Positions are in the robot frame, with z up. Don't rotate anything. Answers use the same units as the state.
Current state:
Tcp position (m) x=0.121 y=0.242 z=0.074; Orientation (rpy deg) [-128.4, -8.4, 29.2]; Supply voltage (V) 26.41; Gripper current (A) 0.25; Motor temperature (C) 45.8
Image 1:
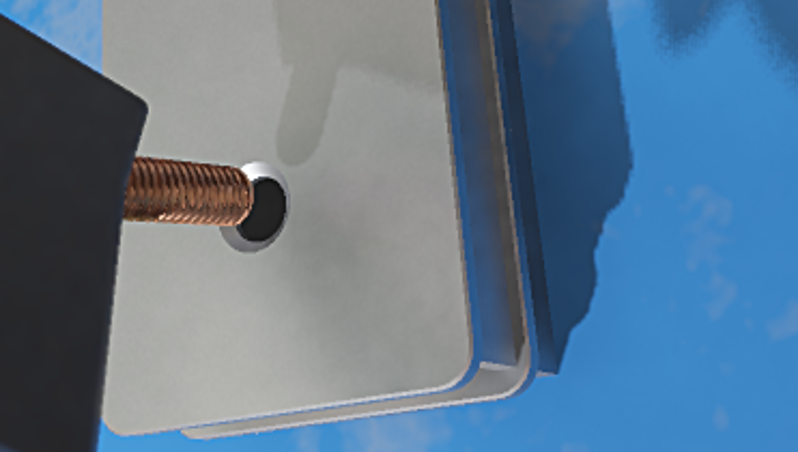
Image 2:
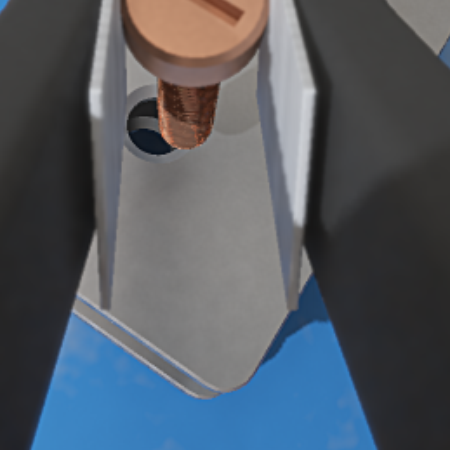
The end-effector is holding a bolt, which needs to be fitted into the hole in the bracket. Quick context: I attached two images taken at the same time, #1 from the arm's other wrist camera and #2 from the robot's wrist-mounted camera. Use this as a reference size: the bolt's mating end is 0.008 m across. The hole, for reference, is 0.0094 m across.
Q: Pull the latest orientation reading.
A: [-128.4, -8.4, 29.2]

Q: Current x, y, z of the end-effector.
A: x=0.121 y=0.242 z=0.074
